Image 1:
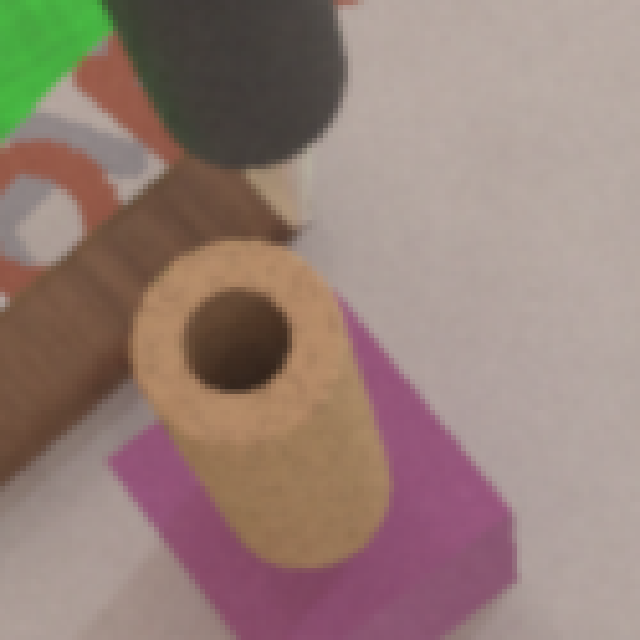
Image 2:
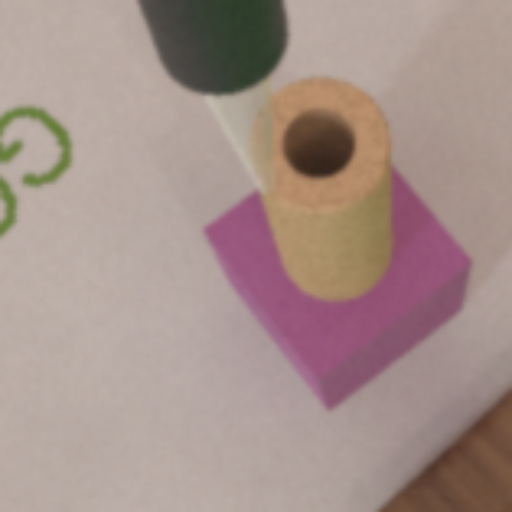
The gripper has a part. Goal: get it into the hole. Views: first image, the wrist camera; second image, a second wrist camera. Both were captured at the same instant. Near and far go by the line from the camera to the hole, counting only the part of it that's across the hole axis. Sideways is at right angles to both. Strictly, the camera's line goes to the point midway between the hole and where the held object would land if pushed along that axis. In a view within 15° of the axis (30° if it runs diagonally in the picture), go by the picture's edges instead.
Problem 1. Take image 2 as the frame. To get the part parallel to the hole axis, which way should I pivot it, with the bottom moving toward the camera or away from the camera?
Away
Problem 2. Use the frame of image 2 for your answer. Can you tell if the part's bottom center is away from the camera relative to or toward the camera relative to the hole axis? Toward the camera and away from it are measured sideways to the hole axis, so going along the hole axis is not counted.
Toward
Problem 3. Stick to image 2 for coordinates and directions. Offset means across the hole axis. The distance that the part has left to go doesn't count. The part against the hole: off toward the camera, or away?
toward the camera
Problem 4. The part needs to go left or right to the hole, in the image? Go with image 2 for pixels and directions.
Right
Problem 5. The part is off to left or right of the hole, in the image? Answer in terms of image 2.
Left
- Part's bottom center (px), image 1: [297, 218]
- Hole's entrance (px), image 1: [236, 341]
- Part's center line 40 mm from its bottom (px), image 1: [237, 43]
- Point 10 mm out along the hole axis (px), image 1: [217, 300]
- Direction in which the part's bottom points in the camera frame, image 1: [0.05, 0.29, 0.96]
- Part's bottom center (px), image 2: [266, 186]
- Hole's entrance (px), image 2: [319, 143]
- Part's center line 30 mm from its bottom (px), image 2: [229, 59]
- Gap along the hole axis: 7.1 mm
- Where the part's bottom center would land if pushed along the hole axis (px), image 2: [271, 204]
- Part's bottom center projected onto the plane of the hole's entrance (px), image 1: [308, 249]
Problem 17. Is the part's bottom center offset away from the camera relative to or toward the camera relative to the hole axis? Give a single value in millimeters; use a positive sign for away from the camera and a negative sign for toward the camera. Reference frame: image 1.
4.6
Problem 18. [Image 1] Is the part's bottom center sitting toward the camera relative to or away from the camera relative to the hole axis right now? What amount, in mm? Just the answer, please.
Away, 4.6 mm
